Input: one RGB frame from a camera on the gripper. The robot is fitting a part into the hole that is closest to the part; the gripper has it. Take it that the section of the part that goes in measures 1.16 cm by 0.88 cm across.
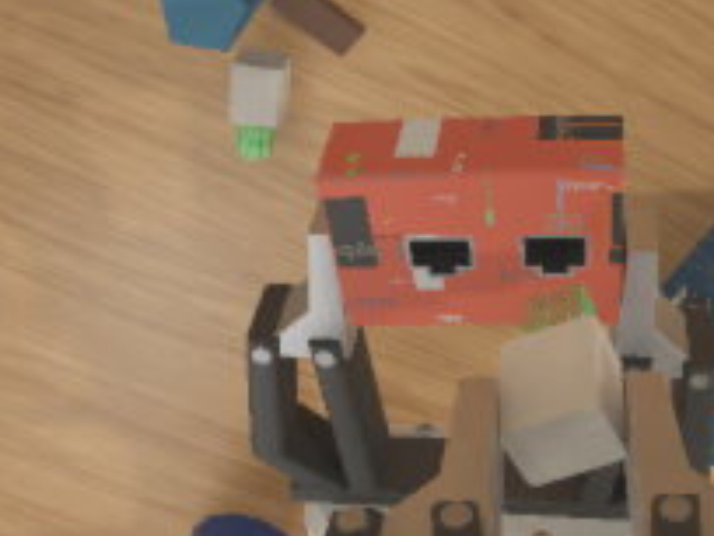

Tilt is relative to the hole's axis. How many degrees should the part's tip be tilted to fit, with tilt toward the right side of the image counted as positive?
2.3°

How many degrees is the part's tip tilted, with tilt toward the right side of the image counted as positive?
-2.3°

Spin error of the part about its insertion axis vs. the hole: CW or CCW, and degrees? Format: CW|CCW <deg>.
CCW 22.1

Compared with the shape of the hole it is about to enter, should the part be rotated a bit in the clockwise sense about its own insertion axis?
Yes

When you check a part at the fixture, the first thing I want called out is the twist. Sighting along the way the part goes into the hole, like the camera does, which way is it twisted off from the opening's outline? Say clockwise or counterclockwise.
counterclockwise

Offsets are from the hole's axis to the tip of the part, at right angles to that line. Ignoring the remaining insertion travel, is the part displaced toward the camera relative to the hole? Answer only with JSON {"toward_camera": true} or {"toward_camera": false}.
{"toward_camera": false}

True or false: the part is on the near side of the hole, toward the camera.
False

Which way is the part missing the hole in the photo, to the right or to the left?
It's missing it to the right.

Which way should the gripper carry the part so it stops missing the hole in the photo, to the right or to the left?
It should carry it to the left.

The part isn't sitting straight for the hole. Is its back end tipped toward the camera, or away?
Toward
